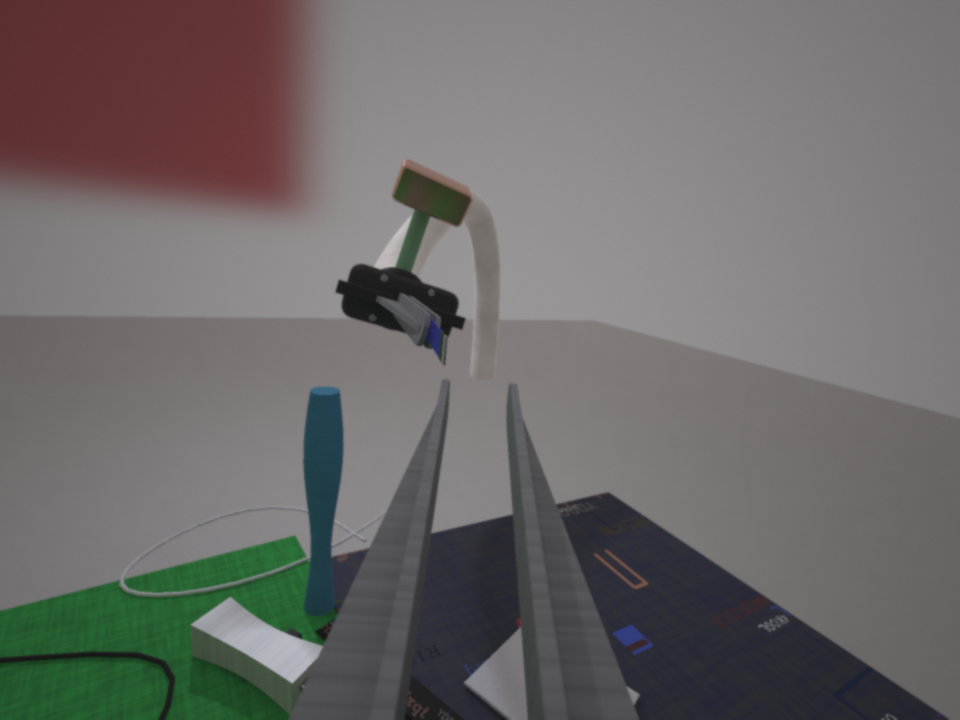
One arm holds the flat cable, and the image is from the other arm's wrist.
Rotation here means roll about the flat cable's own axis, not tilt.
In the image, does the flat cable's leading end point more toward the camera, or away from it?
Toward
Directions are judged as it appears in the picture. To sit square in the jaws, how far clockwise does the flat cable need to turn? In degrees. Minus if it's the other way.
13.1
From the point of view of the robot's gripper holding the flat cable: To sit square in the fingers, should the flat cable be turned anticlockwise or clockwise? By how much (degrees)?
13.1° anticlockwise
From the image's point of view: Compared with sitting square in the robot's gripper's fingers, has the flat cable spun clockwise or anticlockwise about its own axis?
Anticlockwise
